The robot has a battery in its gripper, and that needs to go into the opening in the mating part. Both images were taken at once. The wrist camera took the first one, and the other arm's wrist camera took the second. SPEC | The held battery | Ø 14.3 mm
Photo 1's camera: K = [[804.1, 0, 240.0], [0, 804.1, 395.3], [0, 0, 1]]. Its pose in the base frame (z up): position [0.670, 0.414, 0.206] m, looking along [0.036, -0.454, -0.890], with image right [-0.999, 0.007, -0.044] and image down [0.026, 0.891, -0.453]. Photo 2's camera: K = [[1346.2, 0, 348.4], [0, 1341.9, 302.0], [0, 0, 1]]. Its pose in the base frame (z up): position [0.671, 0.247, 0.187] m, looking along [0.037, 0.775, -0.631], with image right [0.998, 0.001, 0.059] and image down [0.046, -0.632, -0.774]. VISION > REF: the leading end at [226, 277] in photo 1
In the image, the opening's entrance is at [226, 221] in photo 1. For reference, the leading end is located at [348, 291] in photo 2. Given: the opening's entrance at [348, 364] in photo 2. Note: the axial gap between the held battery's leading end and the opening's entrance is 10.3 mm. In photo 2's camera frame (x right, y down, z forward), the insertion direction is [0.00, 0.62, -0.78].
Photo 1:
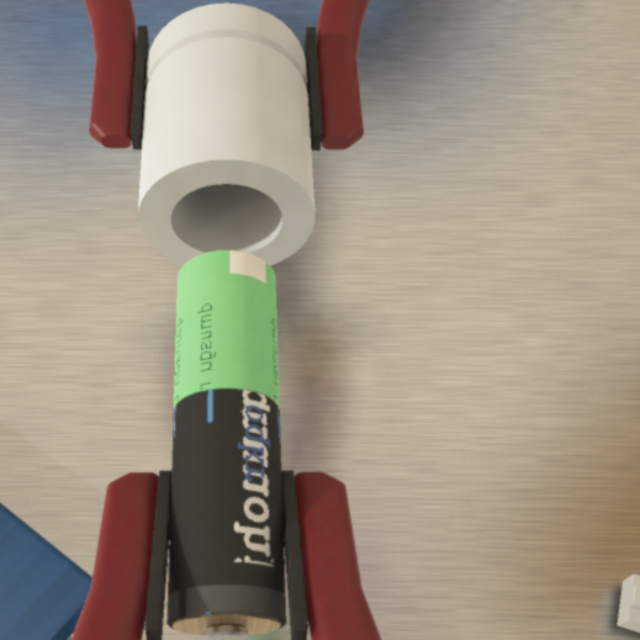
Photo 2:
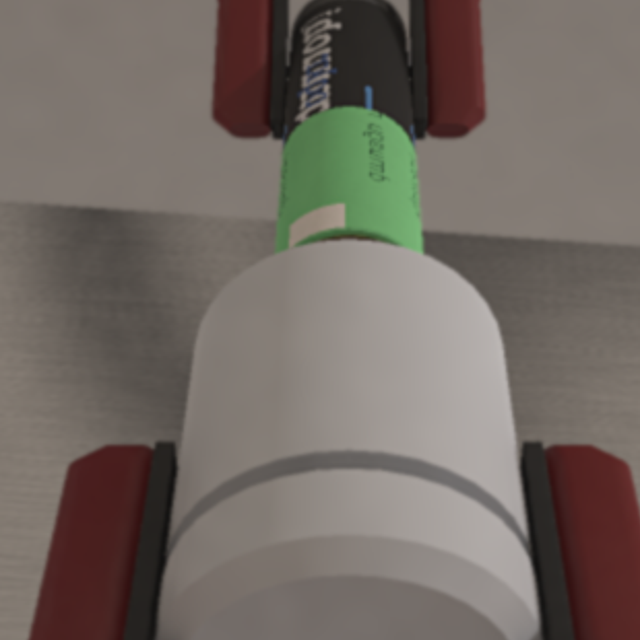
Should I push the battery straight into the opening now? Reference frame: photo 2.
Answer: Yes. It's lined up and straight, so push it straight in.
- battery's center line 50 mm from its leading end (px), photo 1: [226, 626]
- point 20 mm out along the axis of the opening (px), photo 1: [226, 335]
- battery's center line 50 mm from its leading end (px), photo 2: [348, 40]
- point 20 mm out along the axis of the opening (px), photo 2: [348, 231]
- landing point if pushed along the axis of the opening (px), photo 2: [348, 364]
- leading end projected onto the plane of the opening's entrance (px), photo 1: [226, 221]
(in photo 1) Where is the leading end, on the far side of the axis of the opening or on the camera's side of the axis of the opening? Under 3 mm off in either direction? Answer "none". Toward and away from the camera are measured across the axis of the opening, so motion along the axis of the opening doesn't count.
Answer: none
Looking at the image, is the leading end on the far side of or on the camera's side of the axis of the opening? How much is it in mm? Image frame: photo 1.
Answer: 0.0 mm
